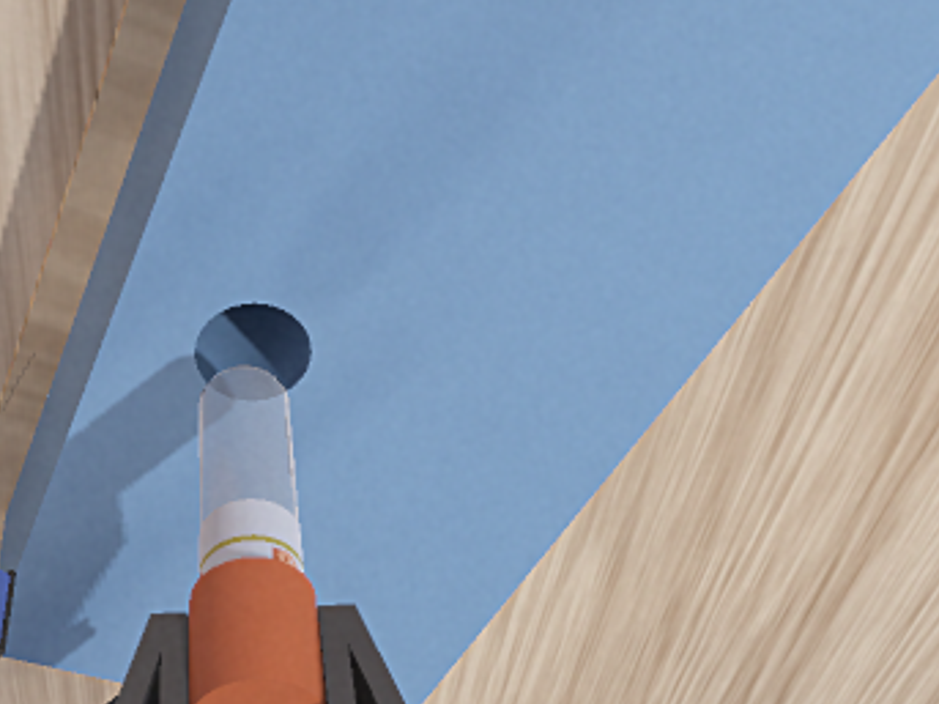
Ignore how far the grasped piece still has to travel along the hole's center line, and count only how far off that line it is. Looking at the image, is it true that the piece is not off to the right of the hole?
Yes
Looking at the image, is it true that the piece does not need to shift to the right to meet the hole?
No
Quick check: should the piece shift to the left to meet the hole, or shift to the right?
It should shift to the right.
